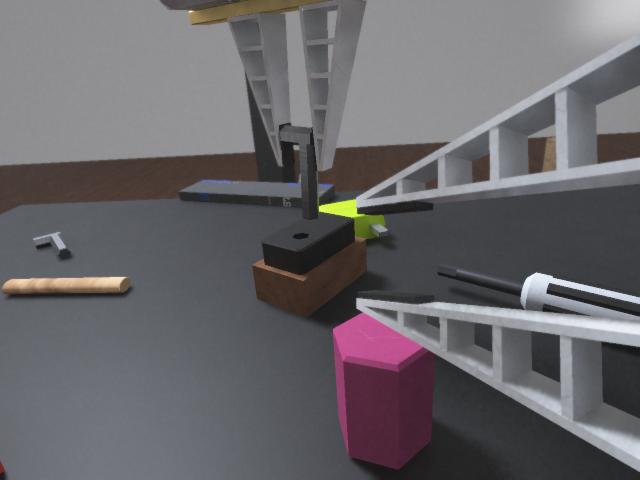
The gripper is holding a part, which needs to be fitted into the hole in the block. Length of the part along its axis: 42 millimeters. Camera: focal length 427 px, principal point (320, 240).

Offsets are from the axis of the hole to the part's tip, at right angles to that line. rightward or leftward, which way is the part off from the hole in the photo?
rightward
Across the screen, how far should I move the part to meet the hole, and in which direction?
6 mm to the left
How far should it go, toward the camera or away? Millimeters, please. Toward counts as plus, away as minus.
-5 mm
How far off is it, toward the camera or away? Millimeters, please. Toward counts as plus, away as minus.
+5 mm
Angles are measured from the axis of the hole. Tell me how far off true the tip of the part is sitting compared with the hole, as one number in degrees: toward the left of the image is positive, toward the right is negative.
2°
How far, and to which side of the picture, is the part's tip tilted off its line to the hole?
2° to the left
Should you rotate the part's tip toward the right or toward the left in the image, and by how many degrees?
Toward the right, 2°
